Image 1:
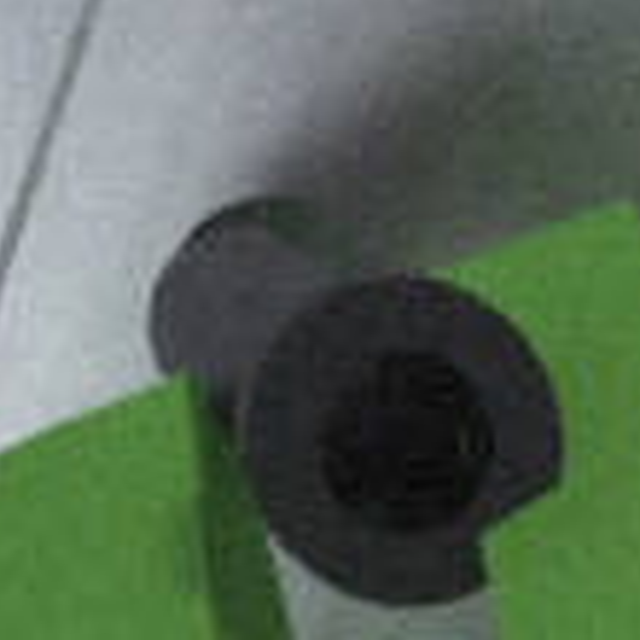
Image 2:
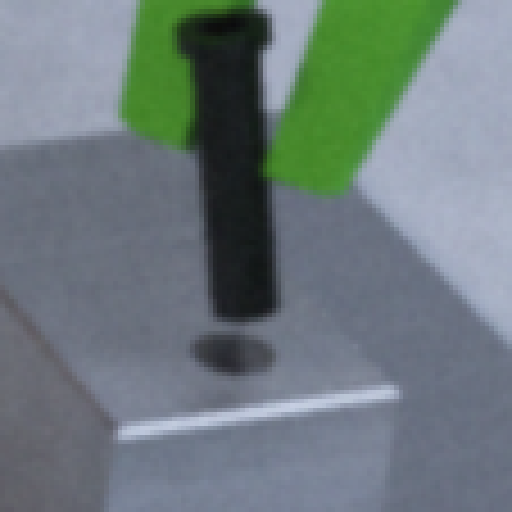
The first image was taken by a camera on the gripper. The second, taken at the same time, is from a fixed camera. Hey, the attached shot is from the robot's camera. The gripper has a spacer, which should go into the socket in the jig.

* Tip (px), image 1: (239, 323)
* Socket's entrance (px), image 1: (274, 307)
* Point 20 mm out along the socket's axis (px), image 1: (254, 421)
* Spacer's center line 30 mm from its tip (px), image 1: (397, 435)
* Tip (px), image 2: (245, 308)
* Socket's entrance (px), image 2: (233, 353)
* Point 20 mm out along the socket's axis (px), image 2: (260, 183)
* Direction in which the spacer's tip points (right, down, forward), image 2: [0.17, 0.84, 0.52]
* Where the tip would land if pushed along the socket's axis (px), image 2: (237, 359)
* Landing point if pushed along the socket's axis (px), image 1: (246, 292)
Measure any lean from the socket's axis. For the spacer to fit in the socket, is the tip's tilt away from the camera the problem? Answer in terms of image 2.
No
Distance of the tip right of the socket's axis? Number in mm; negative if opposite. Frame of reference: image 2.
0
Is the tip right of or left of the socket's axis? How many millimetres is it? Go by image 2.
0 mm
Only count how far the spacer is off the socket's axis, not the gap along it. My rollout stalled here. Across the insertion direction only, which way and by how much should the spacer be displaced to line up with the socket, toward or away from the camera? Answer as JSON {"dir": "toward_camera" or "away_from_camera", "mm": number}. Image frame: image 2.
{"dir": "away_from_camera", "mm": 1}
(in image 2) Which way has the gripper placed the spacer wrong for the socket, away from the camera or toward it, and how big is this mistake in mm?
Toward the camera, 1 mm.
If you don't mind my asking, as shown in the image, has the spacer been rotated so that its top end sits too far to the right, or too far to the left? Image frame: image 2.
Its top end sits 12.2° too far to the left.
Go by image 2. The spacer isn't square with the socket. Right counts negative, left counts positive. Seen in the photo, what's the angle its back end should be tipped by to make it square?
-12.2°
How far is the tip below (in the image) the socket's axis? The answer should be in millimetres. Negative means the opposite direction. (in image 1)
-1
